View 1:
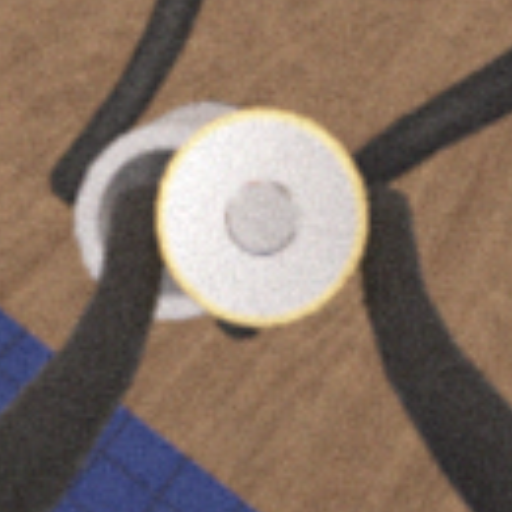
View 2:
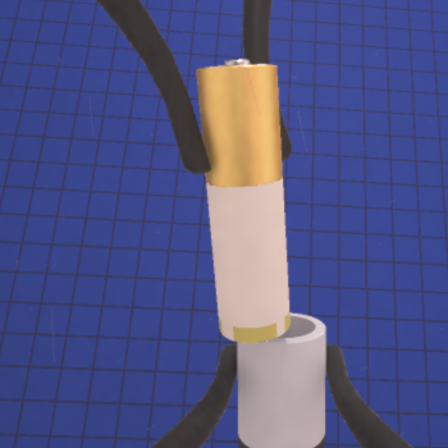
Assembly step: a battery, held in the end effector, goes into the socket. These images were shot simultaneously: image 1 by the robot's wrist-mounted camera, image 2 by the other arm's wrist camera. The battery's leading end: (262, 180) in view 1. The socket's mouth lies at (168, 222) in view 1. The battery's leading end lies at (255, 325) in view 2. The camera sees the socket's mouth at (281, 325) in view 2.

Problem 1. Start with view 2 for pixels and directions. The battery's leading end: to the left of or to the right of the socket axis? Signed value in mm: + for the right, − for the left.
-7.3
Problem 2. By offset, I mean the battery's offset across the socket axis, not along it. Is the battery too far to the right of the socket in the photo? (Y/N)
N
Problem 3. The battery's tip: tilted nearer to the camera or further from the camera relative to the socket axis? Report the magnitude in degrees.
9° further
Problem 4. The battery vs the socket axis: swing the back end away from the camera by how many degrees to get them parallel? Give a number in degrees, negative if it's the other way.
9
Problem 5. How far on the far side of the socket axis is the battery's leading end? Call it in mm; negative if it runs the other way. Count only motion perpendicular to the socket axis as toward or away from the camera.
-12.9
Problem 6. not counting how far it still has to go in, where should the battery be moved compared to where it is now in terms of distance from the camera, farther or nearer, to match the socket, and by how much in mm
farther, 12.9 mm
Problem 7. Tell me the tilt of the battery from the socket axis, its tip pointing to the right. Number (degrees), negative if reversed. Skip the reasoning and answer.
3
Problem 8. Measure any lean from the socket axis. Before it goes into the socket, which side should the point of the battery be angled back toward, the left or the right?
It should be angled back toward the left.
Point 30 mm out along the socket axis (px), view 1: (114, 268)
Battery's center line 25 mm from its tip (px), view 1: (262, 191)
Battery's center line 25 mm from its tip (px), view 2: (248, 234)
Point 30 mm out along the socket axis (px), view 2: (281, 222)
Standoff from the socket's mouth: 4.5 mm
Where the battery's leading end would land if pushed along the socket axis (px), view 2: (255, 342)
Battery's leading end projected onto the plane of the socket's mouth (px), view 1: (266, 175)
